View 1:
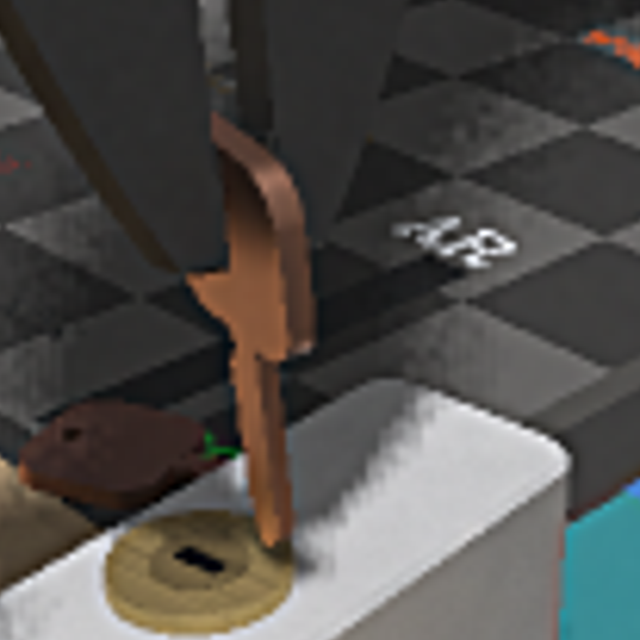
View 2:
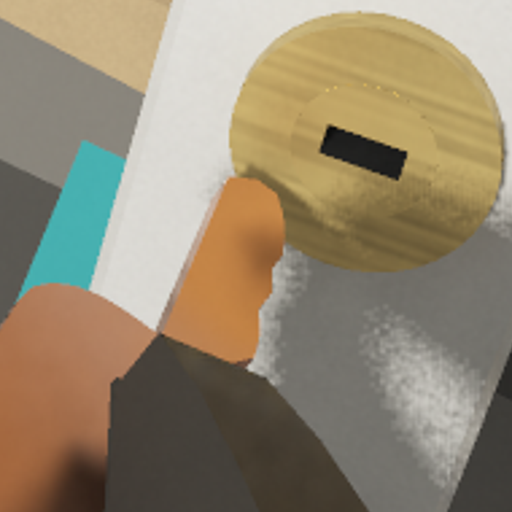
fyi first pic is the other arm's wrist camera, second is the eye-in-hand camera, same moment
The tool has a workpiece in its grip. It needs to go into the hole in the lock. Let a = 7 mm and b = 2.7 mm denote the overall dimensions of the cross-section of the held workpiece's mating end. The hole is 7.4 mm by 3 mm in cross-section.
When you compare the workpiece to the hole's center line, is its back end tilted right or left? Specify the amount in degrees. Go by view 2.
0 deg
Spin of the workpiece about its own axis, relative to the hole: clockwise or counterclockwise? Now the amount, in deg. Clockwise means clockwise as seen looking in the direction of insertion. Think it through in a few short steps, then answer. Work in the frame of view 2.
Across its tip, its midline runs from (248, 190) to (268, 204)
Matched to the hole, that would run from (247, 193) to (269, 201)
So it's rolled about 17° clockwise
Answer: clockwise, 17 deg
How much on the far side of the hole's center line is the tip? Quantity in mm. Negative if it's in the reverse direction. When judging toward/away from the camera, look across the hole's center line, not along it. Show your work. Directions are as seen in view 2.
View 2: tip at (258, 197), hole at (363, 152)
View 1: tip at (275, 538), hole at (200, 560)
Let g be the gap along the axis, d the offset away from view 2's camera, and s the offset to the right in view 2
s ≈ -7.5 mm
In view 2 it looks 6.4 mm out along the axis: 0.49 g + 0.87 d + 0.04 s = 6.4
In view 1 it looks 2.1 mm out along the axis: 0.83 g + 0.4 d + 0.39 s = 2.1
Solving: g = 3.2 mm, d = 5.9 mm
Answer: 5.9
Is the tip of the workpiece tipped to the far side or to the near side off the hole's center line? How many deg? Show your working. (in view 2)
If it were straight, the workpiece would be seen about 32° from end-on
It's seen about 24° from end-on
Its back end leans 32 - 24 = 8° to the near side, so its tip points to the far side
Answer: far side, 8 deg
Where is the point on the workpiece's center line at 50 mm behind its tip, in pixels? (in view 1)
(234, 207)
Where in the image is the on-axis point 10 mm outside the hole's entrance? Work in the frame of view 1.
(199, 494)
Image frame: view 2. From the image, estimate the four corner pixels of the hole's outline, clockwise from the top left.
(328, 123), (408, 152), (398, 180), (318, 152)
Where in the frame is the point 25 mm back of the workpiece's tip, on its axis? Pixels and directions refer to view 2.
(209, 331)
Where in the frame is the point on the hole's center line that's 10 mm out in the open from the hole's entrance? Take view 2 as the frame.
(347, 210)
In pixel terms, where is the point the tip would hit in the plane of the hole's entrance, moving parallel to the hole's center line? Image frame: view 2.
(265, 178)
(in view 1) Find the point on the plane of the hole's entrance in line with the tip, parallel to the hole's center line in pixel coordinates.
(275, 560)
